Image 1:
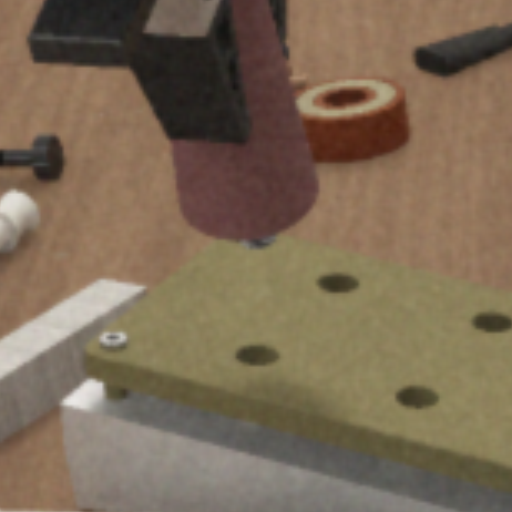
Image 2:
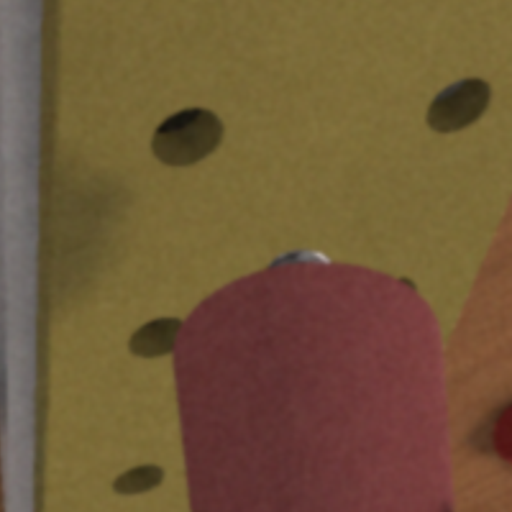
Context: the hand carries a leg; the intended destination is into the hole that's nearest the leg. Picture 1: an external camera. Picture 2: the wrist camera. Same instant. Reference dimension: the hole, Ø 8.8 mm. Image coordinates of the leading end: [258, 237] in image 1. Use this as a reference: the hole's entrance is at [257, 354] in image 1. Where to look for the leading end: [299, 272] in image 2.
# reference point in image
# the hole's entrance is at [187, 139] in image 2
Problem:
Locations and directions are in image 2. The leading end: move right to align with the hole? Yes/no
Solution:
no
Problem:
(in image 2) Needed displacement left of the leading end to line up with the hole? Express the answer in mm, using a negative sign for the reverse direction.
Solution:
5.1
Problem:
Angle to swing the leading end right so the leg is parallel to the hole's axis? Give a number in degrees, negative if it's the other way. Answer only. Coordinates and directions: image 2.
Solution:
-15
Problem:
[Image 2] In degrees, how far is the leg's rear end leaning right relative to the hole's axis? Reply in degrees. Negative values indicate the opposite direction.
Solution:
-15
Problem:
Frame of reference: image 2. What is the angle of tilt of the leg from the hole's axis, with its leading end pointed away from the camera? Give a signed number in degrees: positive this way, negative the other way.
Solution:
8
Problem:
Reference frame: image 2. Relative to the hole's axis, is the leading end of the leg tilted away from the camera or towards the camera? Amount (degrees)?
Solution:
8° away
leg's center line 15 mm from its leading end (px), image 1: [246, 180]
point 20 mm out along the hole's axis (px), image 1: [256, 267]
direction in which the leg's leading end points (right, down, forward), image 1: [0.07, 0.61, 0.79]
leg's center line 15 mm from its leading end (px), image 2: [309, 380]
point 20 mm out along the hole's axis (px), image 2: [244, 264]
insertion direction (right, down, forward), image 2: [-0.36, -0.83, 0.43]
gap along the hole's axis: 24.0 mm
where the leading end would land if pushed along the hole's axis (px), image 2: [227, 122]
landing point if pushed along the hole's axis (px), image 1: [259, 342]
